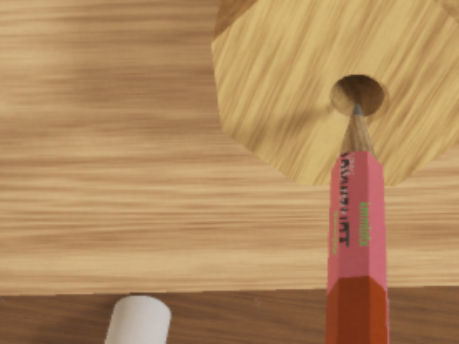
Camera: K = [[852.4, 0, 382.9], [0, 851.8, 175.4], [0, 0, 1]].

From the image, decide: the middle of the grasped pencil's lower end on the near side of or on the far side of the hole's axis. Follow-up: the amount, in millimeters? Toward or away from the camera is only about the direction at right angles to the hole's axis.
Near side, 0.1 mm
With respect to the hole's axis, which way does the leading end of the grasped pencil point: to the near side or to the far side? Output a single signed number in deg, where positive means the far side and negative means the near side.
0
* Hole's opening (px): (357, 100)
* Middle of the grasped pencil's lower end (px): (357, 105)
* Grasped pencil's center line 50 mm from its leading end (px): (357, 284)
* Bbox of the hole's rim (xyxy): [329, 78, 384, 121]
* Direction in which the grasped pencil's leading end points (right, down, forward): [-0.02, -0.68, 0.74]
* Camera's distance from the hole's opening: 18.6 cm
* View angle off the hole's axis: 38 degrees
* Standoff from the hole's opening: 2.0 mm
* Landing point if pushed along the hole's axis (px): (357, 99)
